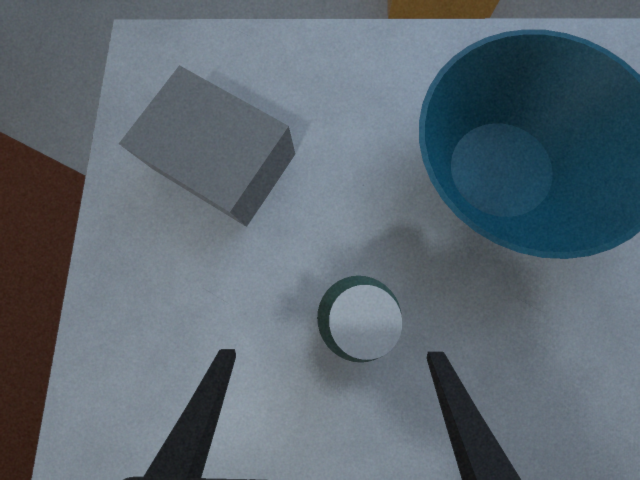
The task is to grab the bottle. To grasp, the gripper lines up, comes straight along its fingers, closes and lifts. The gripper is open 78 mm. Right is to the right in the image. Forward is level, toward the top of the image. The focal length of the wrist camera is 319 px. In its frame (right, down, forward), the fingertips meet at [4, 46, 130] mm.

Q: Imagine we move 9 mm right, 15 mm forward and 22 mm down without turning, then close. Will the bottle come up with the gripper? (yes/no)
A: yes
